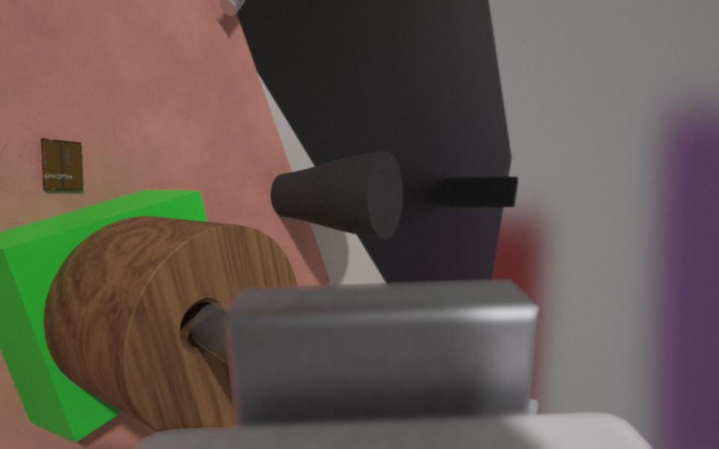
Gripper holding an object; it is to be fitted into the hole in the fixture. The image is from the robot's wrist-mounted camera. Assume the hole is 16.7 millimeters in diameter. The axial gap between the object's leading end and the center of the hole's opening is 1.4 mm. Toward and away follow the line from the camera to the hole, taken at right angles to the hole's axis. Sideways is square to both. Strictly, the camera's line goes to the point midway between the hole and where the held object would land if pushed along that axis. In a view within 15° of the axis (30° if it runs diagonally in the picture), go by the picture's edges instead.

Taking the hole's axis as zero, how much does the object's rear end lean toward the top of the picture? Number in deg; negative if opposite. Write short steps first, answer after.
Tip at [210, 323]
10 mm back along its center line: [225, 332]
If it were straight, that would be at [228, 329]
The difference has a component of 4.2 px toward the bottom of the picture
At about 3.0 px/mm, that's 4.2 / 3.0 = 1.4 mm
Its rear end leans asin(1.4 / 10) = 8° that way, so its tip points toward the top of the picture
Answer: -8
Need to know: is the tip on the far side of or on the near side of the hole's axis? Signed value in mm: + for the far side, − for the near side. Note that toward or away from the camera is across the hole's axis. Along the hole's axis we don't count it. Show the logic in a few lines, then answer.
Tip at [210, 323], hole at [204, 325]
Gap along the axis ≈ 1.4 mm
Pushed straight in, it lands at [208, 322]
Its miss has a component of 3.0 px to the far side
Scale that way ≈ 2.16 px/mm
Offset = 3.0 / 2.16 = 1.4 mm
Answer: 1.4
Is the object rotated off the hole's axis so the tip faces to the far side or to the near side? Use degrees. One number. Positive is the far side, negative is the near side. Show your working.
Tip at [210, 323]
10 mm back along its center line: [225, 332]
If it were straight, that would be at [228, 329]
The difference has a component of 2.0 px to the near side
At about 2.14 px/mm, that's 2.0 / 2.14 = 0.9 mm
Its rear end leans asin(0.9 / 10) = 5° that way, so its tip points to the far side
Answer: 5
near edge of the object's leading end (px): [194, 318]
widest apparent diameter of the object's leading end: 42 px
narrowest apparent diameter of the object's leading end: 32 px
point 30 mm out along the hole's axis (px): [262, 343]
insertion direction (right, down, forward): [-0.82, -0.07, 0.57]
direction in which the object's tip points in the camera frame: [-0.72, -0.16, 0.67]
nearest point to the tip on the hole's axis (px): [206, 326]
